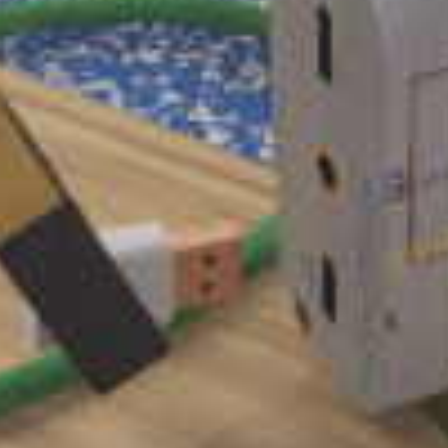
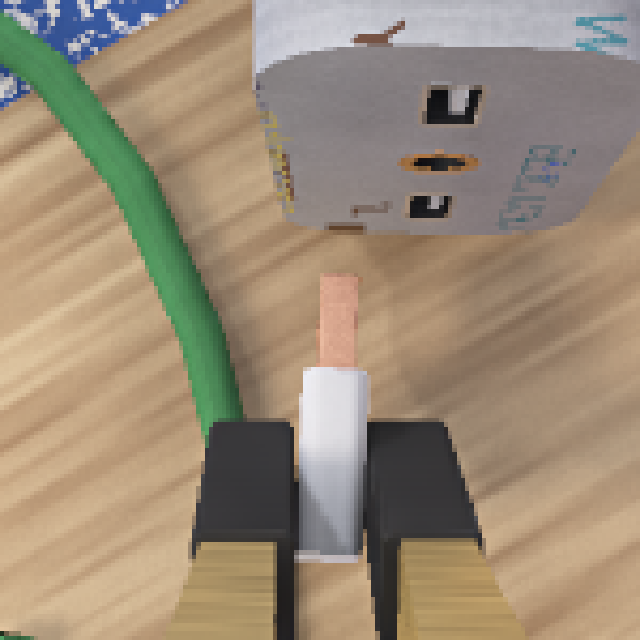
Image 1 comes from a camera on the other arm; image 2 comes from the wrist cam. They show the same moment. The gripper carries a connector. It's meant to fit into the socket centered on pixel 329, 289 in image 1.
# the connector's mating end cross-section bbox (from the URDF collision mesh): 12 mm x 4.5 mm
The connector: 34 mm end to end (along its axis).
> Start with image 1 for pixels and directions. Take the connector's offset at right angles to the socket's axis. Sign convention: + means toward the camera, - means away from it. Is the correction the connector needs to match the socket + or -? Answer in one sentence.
The correction is +.

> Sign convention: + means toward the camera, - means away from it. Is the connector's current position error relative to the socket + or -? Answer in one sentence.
The error is -.

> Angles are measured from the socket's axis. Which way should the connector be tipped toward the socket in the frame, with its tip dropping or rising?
rising

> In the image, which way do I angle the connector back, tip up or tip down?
Tip up
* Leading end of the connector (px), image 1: (237, 258)
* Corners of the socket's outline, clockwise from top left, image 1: (322, 248), (336, 266), (337, 328), (323, 311)
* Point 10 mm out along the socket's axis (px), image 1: (271, 307)
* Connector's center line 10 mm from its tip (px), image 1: (177, 270)
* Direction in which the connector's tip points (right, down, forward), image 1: [0.90, -0.21, 0.38]
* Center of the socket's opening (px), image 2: (429, 207)
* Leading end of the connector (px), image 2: (339, 285)
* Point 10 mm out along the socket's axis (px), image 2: (429, 284)
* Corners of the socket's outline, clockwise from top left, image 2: (411, 195), (451, 196), (445, 217), (407, 217)
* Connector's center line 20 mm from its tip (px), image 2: (331, 444)
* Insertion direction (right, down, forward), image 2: [0.00, -1.00, -0.02]
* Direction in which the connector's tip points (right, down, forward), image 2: [0.05, -1.00, 0.06]
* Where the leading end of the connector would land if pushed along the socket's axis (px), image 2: (339, 203)
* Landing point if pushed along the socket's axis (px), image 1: (298, 239)
